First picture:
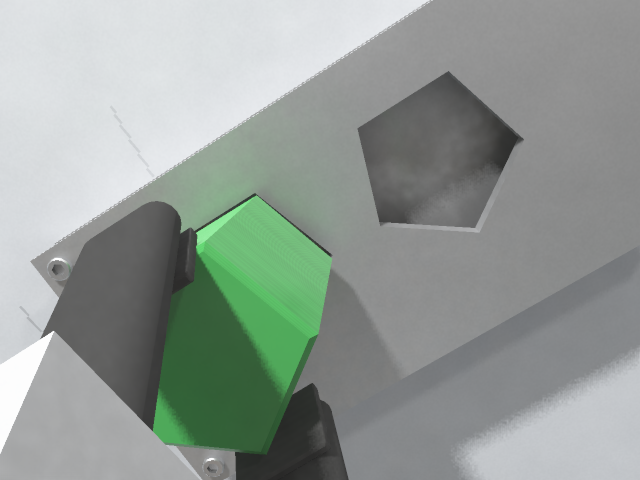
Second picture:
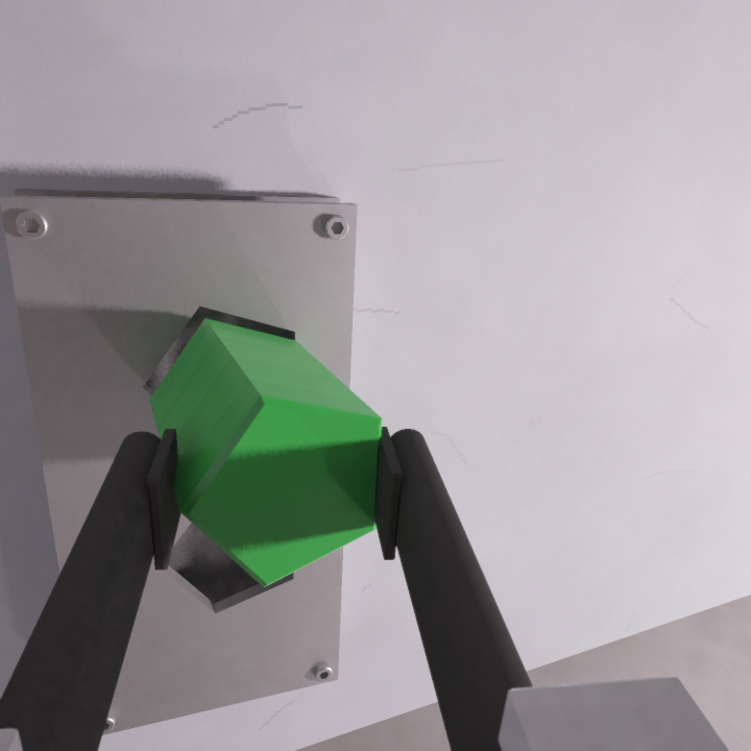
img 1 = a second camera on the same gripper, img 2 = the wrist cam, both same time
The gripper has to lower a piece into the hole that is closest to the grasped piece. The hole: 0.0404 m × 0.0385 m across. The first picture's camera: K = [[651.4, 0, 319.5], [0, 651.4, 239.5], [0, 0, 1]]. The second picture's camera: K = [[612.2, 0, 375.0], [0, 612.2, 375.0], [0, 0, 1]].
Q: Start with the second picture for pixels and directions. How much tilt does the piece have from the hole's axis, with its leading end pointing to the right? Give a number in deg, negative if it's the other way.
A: -6
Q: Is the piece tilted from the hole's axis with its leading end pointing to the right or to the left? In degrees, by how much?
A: Left, 6 degrees
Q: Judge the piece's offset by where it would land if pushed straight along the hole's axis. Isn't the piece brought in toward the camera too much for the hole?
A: No
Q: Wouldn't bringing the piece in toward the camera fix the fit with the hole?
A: Yes
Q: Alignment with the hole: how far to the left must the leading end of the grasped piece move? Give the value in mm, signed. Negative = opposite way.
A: 0.1
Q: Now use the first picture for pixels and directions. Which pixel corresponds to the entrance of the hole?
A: (251, 274)
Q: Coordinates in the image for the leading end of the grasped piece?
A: (253, 275)
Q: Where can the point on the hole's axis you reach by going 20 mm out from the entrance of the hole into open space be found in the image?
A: (243, 303)
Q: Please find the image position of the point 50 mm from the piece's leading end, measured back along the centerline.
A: (206, 349)
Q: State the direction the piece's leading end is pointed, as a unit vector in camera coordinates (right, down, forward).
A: [0.06, -0.21, 0.98]
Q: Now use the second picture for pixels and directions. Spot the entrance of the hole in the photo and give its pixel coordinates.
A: (229, 380)
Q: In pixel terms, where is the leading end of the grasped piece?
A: (232, 389)
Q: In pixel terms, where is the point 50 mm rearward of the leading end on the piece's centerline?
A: (289, 479)
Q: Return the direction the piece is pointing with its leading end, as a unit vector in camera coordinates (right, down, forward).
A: [-0.41, -0.32, 0.85]
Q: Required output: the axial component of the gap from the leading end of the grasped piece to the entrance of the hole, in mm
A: 3.1 mm
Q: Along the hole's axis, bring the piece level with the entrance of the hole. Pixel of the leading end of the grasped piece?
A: (231, 384)
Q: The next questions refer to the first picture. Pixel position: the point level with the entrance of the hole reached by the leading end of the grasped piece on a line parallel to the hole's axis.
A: (254, 271)
